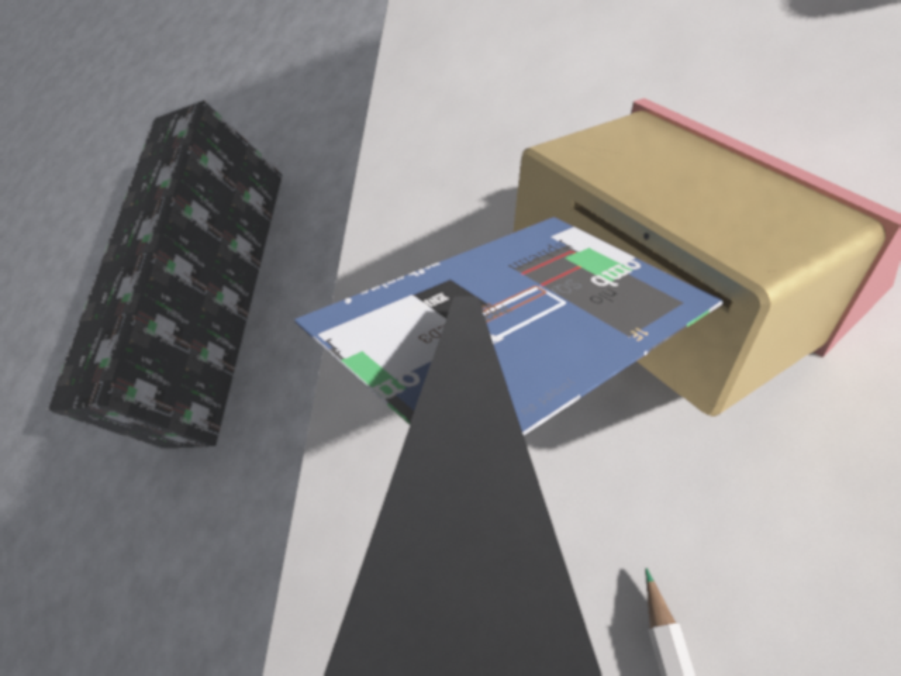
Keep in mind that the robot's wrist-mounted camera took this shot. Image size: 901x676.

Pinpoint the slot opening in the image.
[642, 251]
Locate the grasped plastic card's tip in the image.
[630, 256]
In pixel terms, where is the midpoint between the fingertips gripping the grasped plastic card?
[465, 322]
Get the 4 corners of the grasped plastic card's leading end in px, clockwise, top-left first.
[557, 218], [717, 298], [716, 301], [557, 221]
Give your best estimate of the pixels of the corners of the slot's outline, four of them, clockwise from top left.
[573, 201], [730, 301], [726, 310], [571, 209]
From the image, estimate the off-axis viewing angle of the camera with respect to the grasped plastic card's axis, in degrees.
39
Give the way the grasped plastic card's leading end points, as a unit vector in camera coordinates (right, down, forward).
[0.74, -0.36, 0.56]
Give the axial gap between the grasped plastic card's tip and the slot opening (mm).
5.0
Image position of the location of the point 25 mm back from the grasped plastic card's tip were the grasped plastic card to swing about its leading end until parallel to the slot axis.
[560, 288]
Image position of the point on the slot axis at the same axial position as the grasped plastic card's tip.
[630, 257]
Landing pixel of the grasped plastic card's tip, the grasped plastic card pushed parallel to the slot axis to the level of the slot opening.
[643, 250]
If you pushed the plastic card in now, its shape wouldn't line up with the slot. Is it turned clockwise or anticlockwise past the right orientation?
It's turned anticlockwise past it.
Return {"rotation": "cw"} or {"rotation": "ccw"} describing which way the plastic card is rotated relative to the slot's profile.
{"rotation": "ccw"}
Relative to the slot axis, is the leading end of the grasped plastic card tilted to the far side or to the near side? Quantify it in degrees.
9 degrees to the far side
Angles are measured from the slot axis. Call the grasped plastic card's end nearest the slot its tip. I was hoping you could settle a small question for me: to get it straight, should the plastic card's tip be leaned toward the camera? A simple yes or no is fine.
Yes
